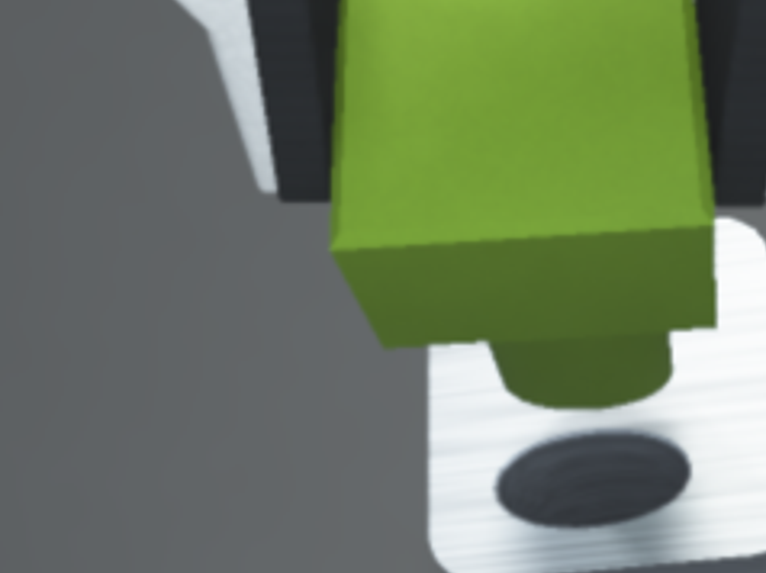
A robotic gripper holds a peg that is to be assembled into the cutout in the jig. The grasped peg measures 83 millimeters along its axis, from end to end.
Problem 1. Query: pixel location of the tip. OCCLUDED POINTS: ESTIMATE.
(588, 378)
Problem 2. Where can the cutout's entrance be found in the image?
(591, 477)
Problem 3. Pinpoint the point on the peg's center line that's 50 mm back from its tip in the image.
(551, 220)
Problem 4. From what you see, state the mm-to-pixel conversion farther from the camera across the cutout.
7.5
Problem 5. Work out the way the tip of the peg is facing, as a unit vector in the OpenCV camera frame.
[0.13, 0.52, 0.84]
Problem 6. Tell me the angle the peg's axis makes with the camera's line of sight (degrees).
18°
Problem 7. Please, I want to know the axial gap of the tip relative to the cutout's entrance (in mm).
8.5 mm
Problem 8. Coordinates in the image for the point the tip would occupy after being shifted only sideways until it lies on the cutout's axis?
(578, 450)
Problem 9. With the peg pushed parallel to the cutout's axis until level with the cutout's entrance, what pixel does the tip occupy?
(600, 407)
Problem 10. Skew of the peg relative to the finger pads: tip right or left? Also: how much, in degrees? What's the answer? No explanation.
right, 6°
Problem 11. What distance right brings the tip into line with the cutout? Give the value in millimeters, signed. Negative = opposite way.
-4.6
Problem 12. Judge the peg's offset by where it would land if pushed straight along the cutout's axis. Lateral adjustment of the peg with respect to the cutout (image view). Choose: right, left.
Left
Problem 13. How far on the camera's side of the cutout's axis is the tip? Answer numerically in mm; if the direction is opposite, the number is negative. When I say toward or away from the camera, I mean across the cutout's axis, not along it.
-8.3
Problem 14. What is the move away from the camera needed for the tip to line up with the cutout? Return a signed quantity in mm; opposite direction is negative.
-8.3
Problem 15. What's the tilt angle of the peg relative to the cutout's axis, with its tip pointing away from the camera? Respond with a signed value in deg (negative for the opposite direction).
+9
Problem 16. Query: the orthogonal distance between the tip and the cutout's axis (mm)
9.5 mm
